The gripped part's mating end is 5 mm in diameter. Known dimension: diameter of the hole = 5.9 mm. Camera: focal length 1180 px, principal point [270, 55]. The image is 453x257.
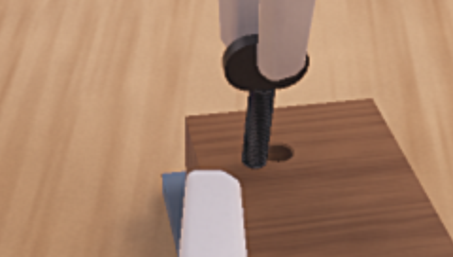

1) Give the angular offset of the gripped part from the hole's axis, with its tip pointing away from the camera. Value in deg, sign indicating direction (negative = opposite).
+8
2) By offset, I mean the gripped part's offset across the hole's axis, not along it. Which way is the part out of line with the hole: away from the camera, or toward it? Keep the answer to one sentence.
It is out of line toward the camera.
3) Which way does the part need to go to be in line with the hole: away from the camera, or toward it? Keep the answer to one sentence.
It needs to go away from the camera.
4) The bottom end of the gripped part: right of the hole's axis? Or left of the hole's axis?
left
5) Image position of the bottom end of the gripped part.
[254, 160]
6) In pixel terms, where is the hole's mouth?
[277, 152]
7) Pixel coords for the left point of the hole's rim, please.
[261, 151]
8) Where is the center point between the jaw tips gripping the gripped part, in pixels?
[260, 59]
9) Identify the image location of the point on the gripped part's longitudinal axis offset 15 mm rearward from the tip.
[261, 99]
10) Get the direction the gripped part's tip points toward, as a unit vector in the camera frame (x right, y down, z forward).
[-0.09, 0.79, 0.61]
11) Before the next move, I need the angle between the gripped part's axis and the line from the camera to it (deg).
47
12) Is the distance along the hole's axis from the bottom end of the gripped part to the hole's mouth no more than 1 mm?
yes
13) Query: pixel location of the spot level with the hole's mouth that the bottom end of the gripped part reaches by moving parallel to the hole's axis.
[254, 163]
